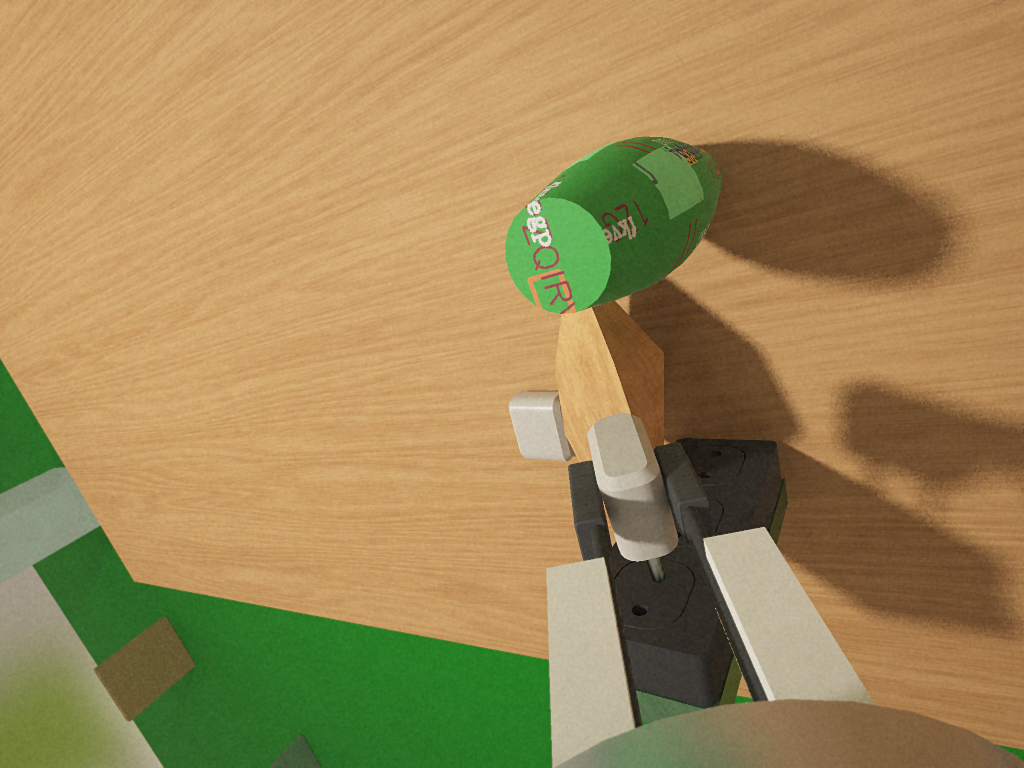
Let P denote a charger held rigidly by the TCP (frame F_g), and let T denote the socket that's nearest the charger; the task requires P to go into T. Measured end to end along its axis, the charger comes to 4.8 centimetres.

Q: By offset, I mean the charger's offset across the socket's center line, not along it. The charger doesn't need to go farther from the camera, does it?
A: Yes, it does.
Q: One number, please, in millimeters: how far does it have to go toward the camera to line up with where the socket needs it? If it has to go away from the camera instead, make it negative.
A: -2.0 mm
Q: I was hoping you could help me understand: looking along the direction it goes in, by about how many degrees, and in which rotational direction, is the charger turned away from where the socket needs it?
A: 29° counterclockwise
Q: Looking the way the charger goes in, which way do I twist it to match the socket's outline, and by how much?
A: Clockwise, 29°
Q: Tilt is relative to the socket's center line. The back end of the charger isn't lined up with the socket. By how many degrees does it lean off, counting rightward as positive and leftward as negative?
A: -4°
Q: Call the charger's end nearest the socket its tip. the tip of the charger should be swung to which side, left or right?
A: left
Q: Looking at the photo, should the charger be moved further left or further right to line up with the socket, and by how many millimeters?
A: Further left, 3.7 mm
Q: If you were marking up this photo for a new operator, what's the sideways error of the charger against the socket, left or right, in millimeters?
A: Right, 3.7 mm
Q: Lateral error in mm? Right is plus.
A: 3.7 mm
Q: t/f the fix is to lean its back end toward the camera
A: false
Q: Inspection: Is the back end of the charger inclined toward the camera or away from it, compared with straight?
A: The back end is inclined 7° toward the camera.
